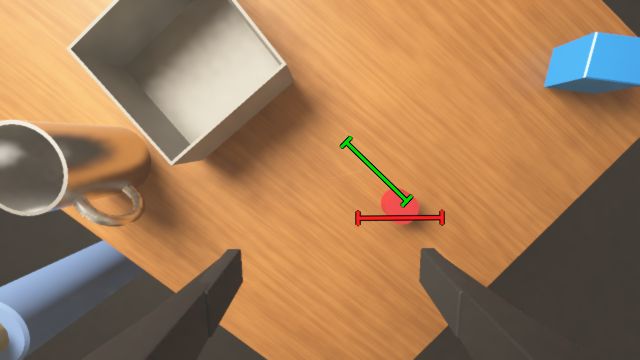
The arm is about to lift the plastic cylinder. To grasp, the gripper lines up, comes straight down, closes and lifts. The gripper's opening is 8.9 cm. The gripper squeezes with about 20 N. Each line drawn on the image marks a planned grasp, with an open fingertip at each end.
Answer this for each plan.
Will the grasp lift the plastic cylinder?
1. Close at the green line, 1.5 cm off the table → No
